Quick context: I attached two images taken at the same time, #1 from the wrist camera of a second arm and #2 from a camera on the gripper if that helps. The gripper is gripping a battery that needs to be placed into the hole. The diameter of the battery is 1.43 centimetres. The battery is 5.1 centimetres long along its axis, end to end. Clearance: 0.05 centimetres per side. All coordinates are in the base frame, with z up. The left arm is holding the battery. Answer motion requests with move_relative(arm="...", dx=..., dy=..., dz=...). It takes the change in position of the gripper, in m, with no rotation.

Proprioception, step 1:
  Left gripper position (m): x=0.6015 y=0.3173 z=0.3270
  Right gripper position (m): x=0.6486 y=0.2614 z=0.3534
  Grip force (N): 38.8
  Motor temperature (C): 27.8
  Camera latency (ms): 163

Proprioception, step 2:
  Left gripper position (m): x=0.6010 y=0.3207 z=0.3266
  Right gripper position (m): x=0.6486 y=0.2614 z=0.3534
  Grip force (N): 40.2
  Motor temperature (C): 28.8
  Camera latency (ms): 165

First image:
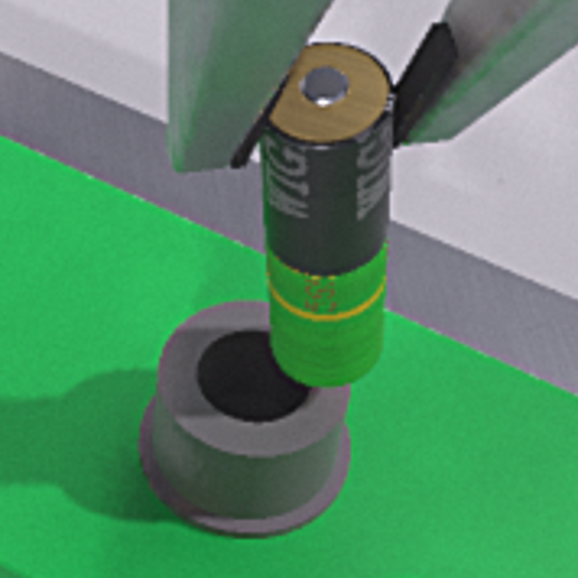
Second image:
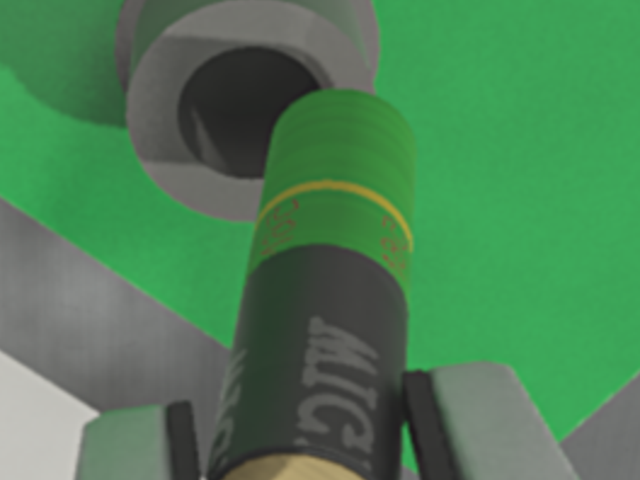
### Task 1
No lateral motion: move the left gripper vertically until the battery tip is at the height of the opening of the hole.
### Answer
move_relative(arm="left", dx=0.0000, dy=0.0000, dz=-0.0066)

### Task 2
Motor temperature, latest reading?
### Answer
28.8 C
